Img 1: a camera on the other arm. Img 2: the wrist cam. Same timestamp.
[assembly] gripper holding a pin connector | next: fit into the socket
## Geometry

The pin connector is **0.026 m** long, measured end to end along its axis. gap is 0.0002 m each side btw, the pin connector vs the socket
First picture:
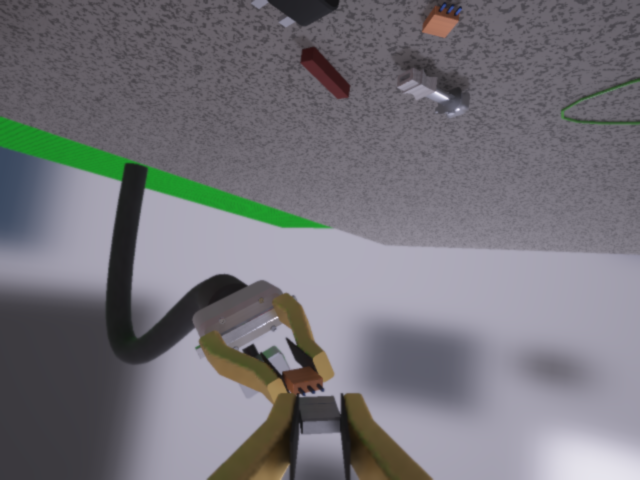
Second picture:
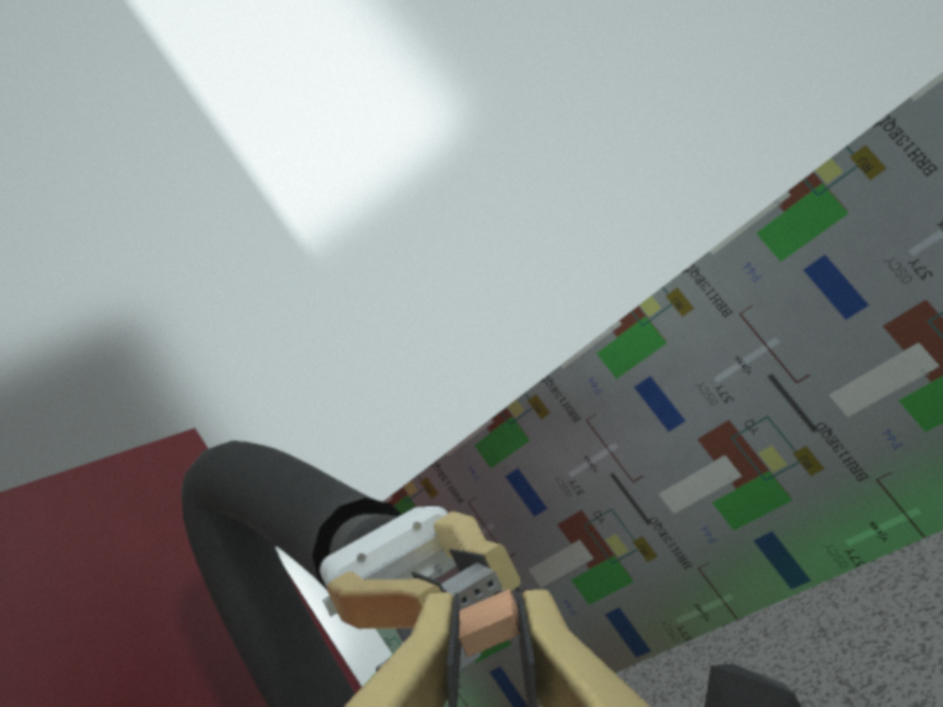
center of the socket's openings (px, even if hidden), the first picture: (316, 403)
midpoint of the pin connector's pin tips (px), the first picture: (313, 392)
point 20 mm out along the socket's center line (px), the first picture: (312, 387)
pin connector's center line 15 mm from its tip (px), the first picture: (303, 381)
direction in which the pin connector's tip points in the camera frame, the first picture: [0.39, 0.06, -0.92]
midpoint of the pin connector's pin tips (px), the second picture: (488, 599)
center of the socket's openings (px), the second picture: (477, 592)
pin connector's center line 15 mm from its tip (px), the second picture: (489, 619)
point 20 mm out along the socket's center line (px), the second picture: (493, 603)
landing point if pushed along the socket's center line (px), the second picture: (477, 592)
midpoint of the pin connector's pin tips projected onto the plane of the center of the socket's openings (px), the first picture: (316, 403)
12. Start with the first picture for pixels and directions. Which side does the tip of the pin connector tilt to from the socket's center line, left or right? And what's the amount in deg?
16° right
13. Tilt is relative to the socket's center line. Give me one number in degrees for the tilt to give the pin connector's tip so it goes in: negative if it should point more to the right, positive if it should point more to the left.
+16°
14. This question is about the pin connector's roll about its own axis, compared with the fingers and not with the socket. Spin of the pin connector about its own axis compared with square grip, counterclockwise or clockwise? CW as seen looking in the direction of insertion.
counterclockwise
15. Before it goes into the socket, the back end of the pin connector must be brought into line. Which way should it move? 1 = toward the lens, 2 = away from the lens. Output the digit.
2
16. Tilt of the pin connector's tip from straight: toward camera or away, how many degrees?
Away, 7°
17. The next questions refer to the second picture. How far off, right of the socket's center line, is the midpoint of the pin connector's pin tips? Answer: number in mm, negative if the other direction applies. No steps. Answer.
0
